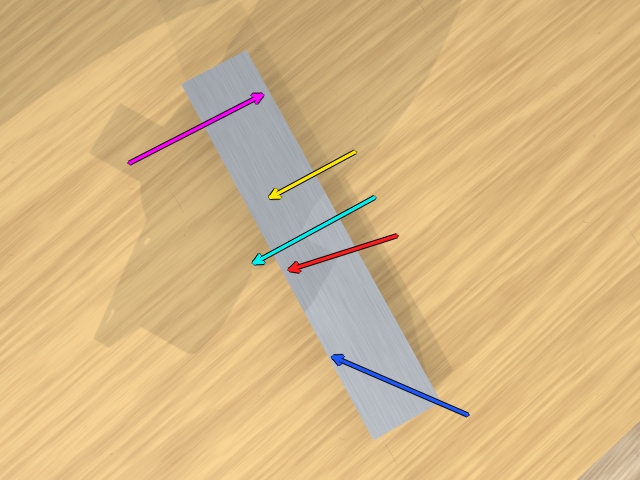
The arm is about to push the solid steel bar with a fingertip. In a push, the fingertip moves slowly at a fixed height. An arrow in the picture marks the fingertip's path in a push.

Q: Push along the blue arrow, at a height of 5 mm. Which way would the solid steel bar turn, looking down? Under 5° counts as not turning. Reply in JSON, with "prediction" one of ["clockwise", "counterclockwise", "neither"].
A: {"prediction": "clockwise"}
